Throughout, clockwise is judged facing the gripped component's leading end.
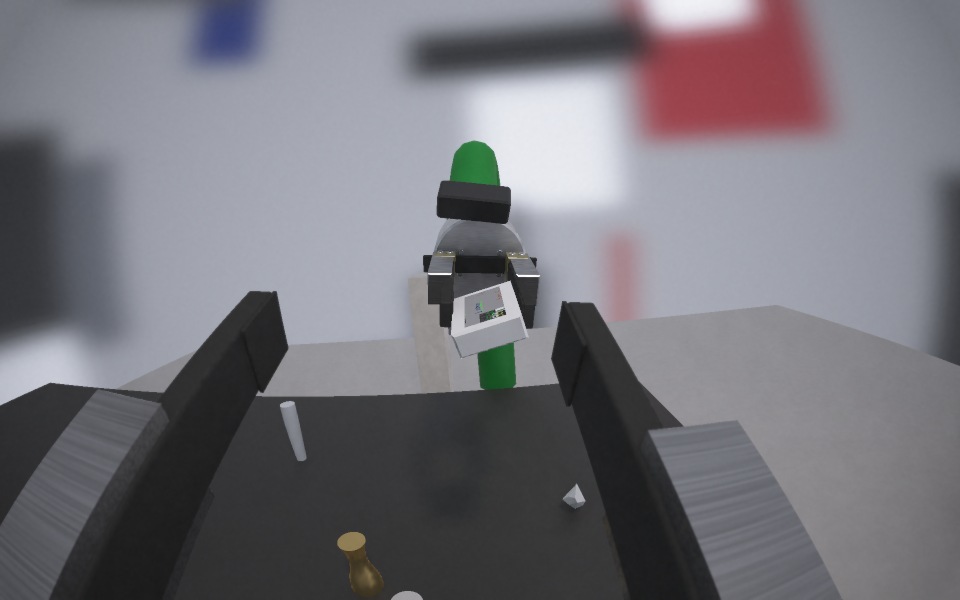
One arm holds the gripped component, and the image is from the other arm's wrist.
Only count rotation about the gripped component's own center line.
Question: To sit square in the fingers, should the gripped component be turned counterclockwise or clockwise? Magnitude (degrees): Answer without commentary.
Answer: Clockwise, 20.3°
